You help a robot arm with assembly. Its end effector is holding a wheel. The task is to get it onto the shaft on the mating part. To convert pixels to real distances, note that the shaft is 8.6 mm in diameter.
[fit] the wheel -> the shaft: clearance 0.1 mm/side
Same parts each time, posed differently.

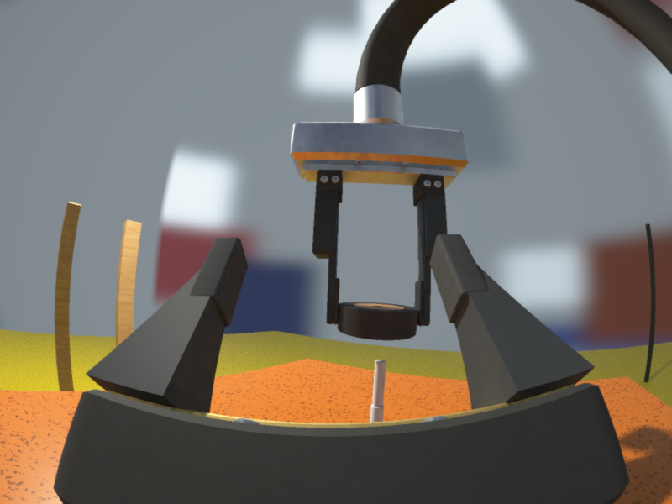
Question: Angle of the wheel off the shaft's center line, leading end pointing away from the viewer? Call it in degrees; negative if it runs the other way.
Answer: 4

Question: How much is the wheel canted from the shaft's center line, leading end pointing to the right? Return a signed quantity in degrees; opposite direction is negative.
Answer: -3
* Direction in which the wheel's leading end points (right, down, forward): [-0.07, 0.99, -0.07]

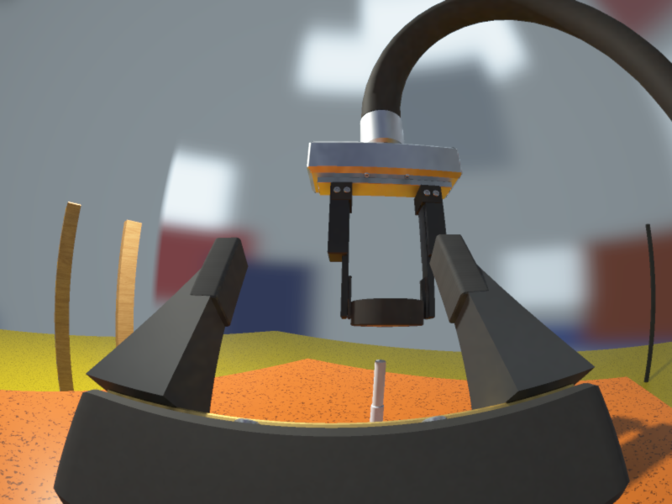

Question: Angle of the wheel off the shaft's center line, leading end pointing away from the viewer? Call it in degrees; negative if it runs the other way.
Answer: -8

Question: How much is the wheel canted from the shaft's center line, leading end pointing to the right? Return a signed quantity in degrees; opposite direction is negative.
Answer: 2
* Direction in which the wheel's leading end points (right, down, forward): [-0.03, 0.96, -0.28]
